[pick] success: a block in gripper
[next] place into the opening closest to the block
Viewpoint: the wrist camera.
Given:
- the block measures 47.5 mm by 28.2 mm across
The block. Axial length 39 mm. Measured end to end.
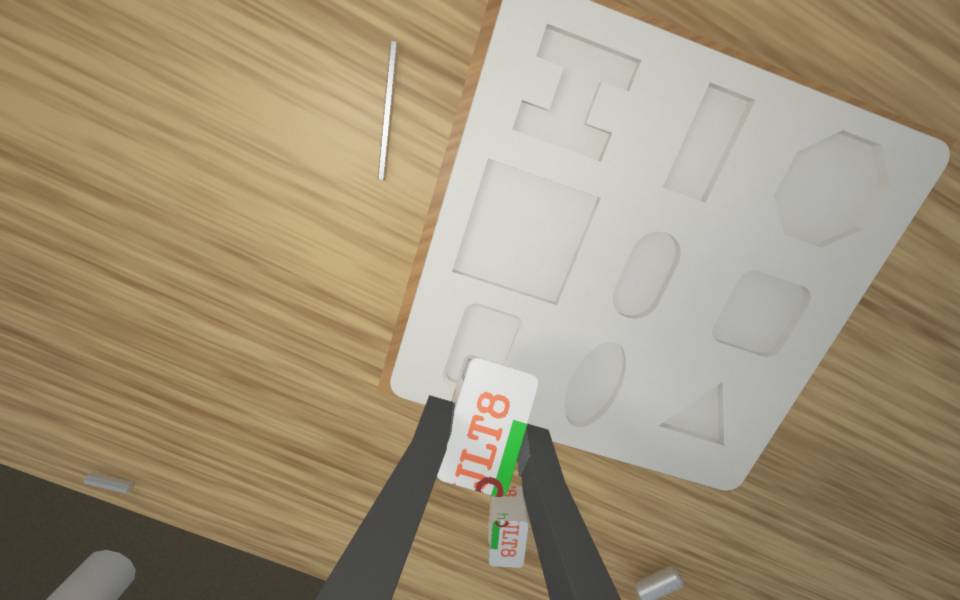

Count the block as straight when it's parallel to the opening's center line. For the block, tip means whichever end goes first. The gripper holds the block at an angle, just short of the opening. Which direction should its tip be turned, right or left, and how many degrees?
Right, 5 degrees
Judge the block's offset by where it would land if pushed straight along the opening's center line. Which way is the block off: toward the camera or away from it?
Away from the camera, 5.4 mm.
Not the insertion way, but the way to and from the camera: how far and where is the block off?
5.4 mm too far from the camera
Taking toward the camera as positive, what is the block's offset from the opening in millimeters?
-5.4 mm
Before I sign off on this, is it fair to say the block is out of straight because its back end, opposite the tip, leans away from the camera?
No
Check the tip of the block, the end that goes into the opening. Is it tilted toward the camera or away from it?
Away from it
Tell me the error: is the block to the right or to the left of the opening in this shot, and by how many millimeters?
To the left, 1.5 millimeters
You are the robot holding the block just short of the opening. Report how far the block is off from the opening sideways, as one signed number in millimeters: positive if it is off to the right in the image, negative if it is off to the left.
-1.5 mm
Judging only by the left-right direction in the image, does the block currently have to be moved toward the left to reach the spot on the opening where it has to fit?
No
